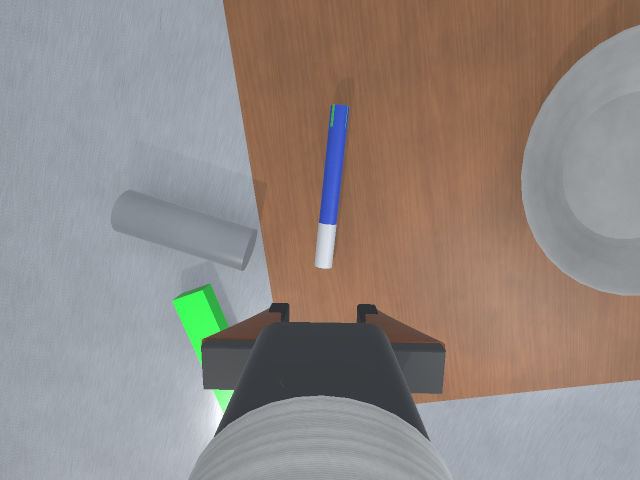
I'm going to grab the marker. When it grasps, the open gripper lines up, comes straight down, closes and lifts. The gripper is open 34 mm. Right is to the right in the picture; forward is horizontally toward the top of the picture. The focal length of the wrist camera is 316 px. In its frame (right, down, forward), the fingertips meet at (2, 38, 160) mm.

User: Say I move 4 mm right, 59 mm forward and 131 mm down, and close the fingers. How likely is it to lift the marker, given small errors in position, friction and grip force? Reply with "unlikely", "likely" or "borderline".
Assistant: borderline
